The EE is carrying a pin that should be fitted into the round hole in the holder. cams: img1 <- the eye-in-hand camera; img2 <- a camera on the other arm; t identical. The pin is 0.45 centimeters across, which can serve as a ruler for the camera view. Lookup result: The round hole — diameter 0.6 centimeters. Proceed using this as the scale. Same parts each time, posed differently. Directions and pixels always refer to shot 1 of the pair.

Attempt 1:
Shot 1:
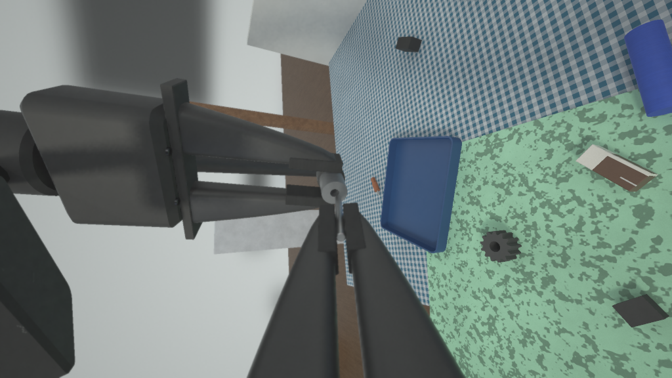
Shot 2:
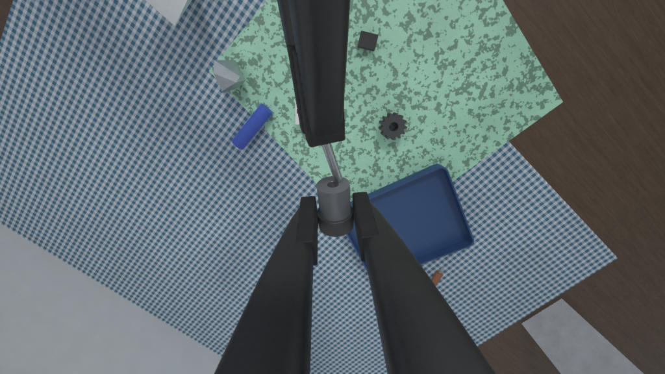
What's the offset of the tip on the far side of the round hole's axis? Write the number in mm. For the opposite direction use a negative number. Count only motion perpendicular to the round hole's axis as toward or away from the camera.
3.9
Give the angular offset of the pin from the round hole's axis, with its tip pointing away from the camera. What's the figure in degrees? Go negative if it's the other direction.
15
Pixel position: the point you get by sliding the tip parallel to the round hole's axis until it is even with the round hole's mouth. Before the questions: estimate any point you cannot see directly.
(337, 197)

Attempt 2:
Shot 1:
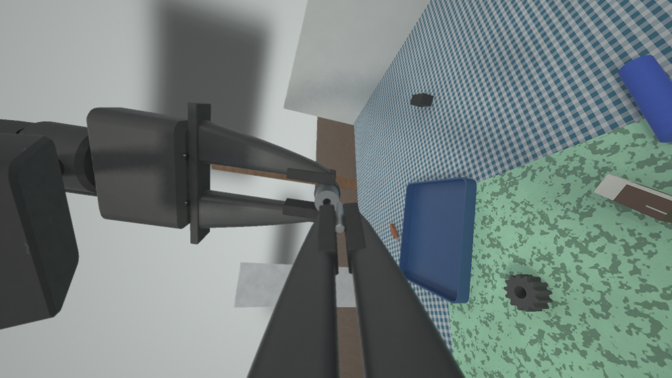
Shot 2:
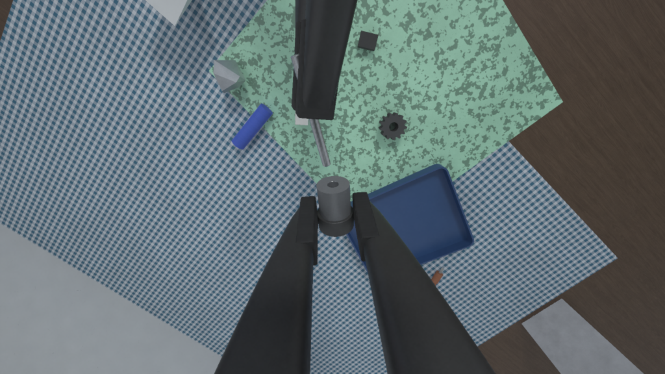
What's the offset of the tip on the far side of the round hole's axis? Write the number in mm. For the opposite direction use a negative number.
-1.0
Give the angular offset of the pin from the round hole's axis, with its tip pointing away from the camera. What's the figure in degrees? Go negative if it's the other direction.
10
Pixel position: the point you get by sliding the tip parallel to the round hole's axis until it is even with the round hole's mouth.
(338, 200)

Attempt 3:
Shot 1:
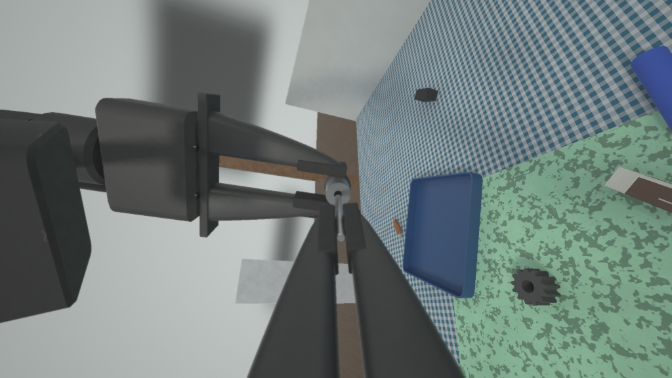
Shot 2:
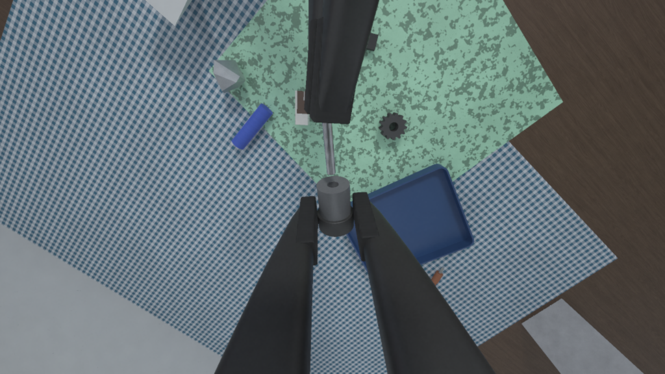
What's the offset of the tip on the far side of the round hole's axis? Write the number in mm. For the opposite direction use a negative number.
-0.5
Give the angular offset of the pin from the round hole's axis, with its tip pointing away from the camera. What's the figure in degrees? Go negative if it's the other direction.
0
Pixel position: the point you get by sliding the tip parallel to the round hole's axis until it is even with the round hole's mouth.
(337, 194)

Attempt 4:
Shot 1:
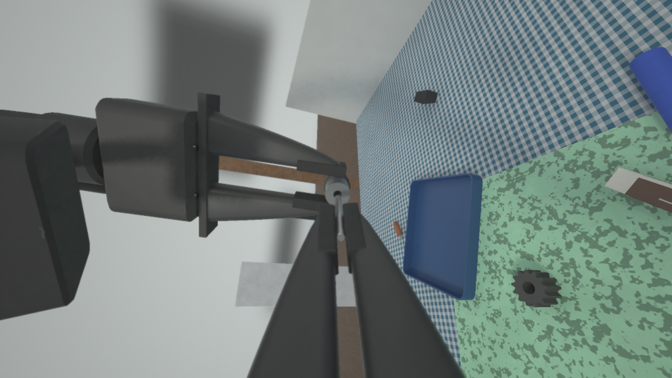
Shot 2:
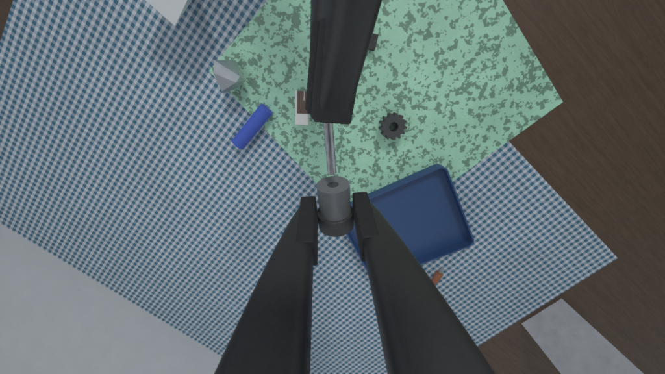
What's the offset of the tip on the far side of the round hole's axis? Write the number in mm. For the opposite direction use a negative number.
0.0
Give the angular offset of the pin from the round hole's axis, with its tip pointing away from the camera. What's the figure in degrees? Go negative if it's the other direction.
0
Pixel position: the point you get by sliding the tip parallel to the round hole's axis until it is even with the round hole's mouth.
(337, 194)

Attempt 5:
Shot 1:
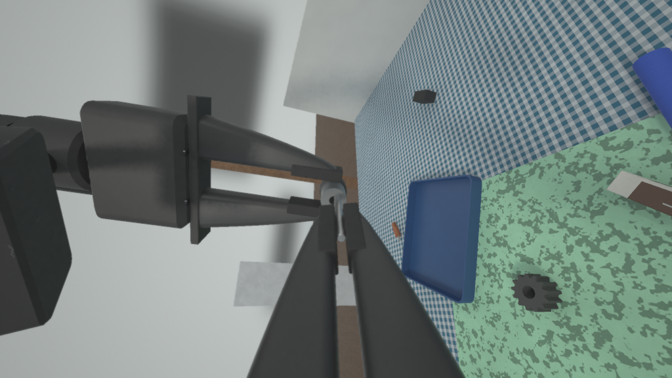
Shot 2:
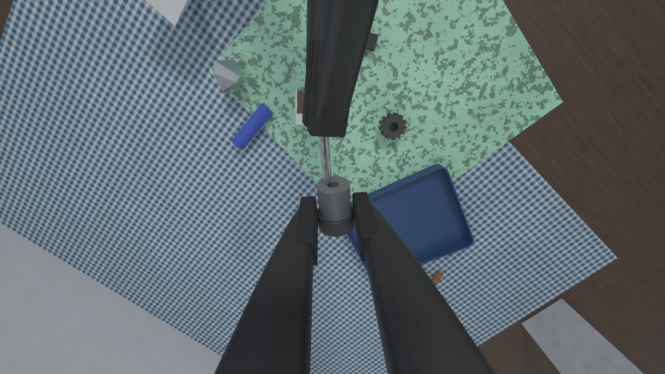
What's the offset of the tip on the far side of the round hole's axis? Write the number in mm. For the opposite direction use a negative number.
-2.2
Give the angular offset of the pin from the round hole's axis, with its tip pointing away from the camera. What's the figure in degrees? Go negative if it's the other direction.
-1
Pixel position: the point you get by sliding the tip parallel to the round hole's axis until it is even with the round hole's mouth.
(337, 197)
